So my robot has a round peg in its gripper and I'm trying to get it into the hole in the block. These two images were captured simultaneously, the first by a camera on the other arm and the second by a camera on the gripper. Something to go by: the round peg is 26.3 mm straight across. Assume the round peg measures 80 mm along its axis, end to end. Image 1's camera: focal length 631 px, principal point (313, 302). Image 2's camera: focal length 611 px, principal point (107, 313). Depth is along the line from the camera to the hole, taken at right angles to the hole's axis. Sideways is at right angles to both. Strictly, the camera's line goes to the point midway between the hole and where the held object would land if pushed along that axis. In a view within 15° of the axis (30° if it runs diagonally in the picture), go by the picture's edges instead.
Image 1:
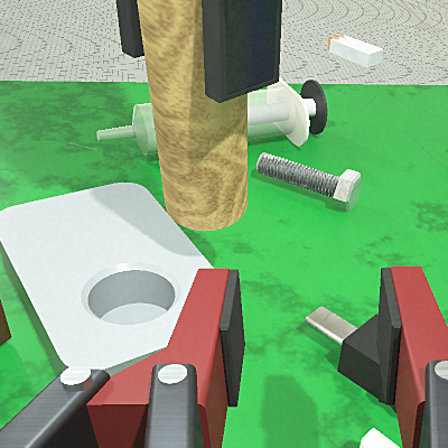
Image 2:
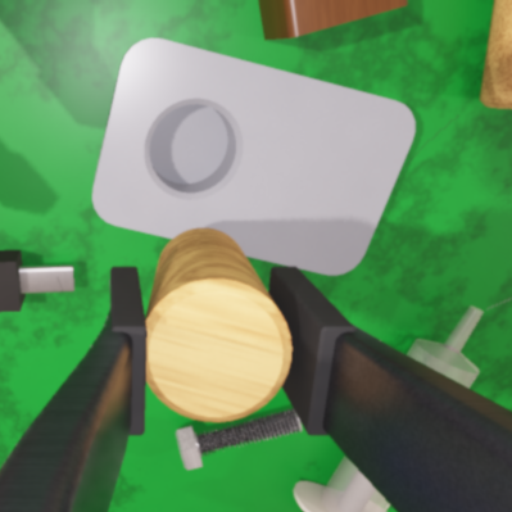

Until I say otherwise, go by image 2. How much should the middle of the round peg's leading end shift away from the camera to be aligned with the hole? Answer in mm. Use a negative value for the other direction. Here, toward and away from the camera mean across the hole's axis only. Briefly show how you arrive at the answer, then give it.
Image 2: tip at (201, 271), hole at (193, 150)
Image 1: tip at (206, 205), hole at (131, 291)
Let g be the gap along the axis, d the offset away from image 2's camera, and s the offset to the right in image 2
s ≈ -15.5 mm
In image 2 it looks 27.8 mm out along the axis: 0.2 g + 0.96 d + 0.2 s = 27.8
In image 1 it looks 25.4 mm out along the axis: 0.77 g + 0.57 d + 0.29 s = 25.4
Solving: g = 17.7 mm, d = 28.5 mm
So: -28.5

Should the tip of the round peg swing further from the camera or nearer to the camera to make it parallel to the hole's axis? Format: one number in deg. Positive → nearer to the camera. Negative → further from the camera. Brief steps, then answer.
Tip at (201, 271)
50 mm back along its center line: (208, 312)
If it were straight, that would be at (233, 345)
The difference has a component of 38.9 px nearer to the camera
At about 4.09 px/mm, that's 38.9 / 4.09 = 9.5 mm
Its rear end leans asin(9.5 / 50) = 11° that way, so its tip points further from the camera
So: 11
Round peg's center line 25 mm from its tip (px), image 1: (202, 143)
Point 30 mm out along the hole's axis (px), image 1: (121, 210)
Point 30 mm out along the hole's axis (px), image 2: (208, 168)
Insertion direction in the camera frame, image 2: [0.00, -0.39, 0.92]
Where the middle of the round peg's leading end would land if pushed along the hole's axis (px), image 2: (193, 253)
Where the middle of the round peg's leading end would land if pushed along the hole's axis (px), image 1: (207, 249)
